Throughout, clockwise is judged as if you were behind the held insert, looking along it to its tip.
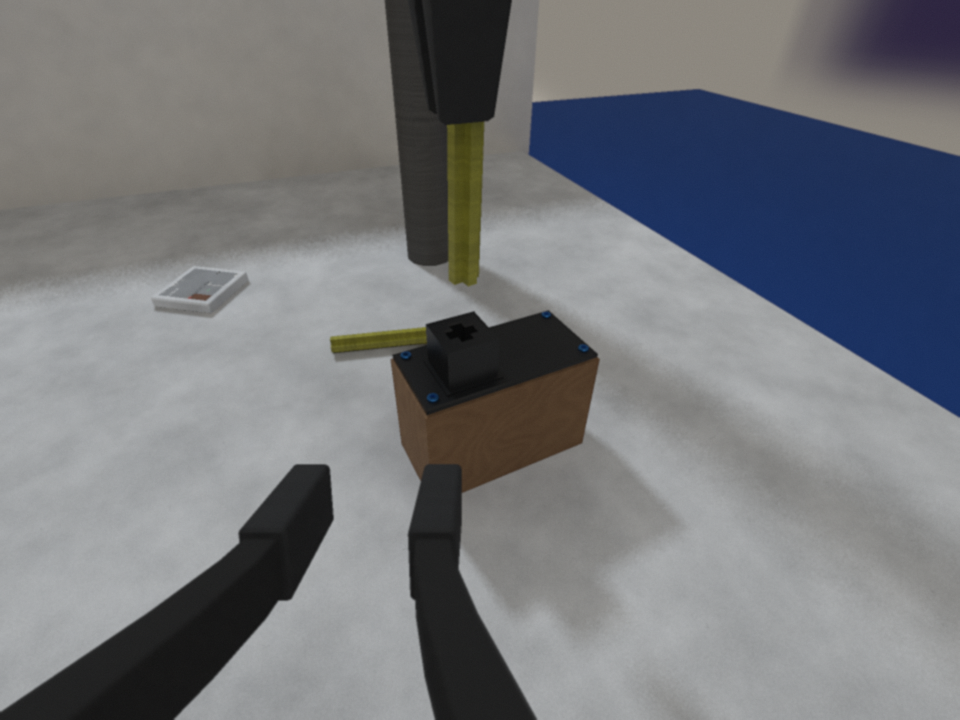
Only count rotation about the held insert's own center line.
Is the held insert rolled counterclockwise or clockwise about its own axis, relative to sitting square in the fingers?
Counterclockwise
